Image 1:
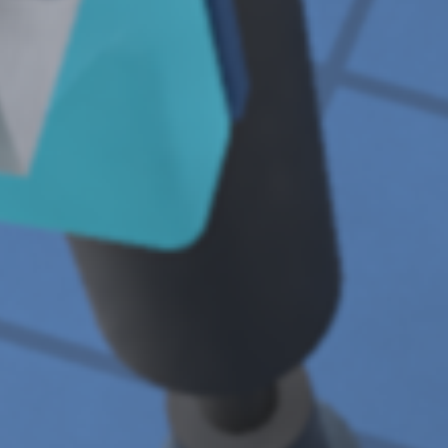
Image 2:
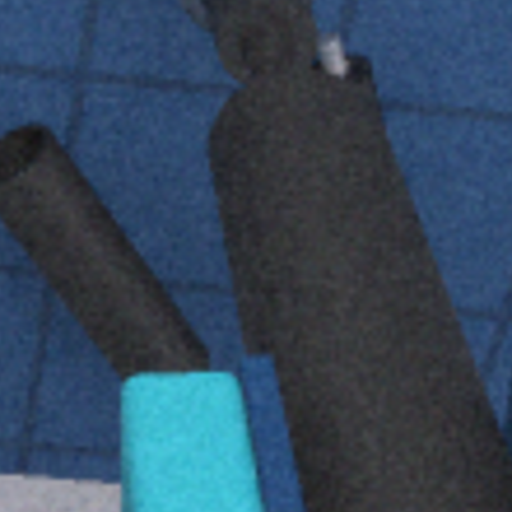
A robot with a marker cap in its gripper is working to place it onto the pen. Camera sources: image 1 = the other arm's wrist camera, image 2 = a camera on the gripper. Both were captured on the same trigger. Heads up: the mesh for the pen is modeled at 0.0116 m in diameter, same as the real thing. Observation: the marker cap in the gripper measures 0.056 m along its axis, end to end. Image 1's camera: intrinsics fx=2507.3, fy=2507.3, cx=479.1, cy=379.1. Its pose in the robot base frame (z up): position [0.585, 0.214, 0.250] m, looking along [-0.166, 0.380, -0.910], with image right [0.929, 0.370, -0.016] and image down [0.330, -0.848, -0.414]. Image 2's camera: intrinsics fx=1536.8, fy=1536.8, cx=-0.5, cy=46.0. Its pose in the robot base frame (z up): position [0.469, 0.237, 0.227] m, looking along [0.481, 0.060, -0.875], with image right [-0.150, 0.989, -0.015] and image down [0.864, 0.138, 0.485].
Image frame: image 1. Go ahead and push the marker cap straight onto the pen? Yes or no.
Yes. It's lined up and straight, so slide it straight on.
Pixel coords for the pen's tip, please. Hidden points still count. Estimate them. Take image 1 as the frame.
x=223, y=336
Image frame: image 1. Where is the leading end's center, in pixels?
x=217, y=284
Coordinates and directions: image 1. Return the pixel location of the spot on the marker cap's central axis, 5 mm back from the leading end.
x=208, y=248
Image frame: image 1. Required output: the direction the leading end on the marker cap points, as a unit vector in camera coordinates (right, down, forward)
[0.02, 0.41, 0.91]
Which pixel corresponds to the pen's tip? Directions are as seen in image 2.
x=282, y=93
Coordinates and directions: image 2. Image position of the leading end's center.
x=294, y=142
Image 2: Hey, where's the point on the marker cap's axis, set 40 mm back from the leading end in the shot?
x=382, y=453
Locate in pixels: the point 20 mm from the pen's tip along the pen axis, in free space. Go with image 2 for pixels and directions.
x=316, y=214
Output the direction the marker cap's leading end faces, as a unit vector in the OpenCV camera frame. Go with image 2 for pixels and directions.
[0.01, -0.48, 0.87]
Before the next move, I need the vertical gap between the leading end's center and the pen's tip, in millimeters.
8 mm
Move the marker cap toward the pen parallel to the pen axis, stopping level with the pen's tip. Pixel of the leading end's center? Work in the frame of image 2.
x=282, y=98
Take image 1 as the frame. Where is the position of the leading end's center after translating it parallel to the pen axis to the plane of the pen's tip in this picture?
x=230, y=337
